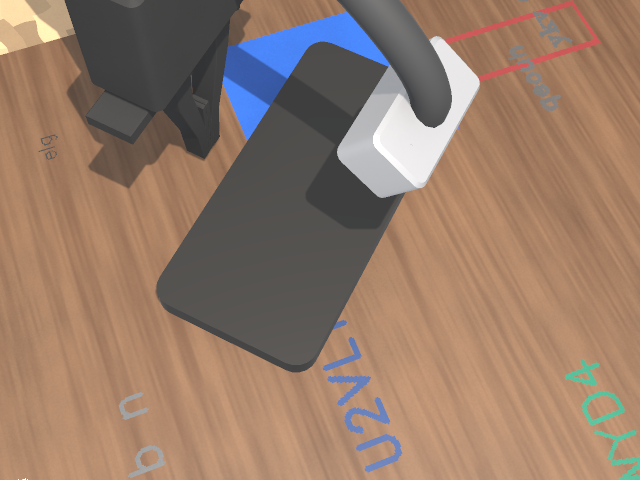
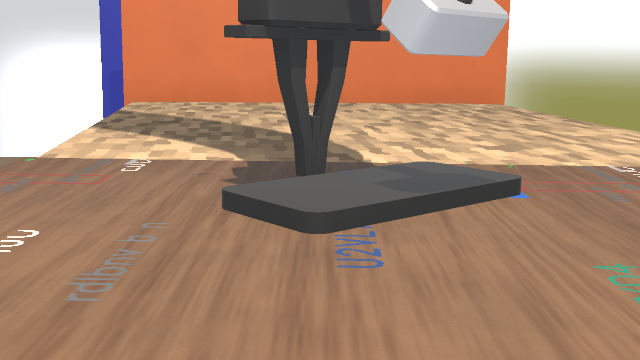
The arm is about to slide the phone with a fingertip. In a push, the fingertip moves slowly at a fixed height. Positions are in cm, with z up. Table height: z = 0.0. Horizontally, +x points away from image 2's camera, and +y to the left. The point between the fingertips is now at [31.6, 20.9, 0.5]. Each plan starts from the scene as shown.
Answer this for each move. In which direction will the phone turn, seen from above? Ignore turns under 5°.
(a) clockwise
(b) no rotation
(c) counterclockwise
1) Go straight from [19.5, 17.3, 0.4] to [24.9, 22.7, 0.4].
a
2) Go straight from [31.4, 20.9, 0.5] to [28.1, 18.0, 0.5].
b
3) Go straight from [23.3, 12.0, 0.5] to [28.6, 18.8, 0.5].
b
